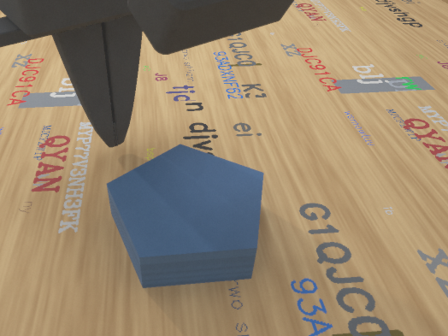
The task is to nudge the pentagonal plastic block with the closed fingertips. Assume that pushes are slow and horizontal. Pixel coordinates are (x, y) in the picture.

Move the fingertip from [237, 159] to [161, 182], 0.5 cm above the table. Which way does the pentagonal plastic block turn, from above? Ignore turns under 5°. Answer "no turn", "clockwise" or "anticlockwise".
anticlockwise

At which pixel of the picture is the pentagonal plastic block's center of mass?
[188, 211]
